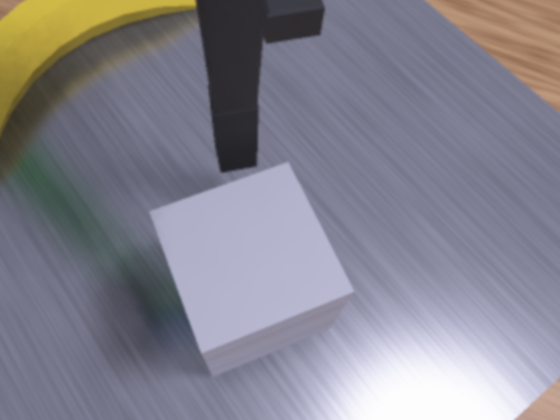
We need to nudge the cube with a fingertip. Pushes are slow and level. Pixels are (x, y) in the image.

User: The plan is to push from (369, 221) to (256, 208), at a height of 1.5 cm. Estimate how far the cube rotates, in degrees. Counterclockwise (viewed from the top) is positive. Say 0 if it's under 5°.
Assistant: 25
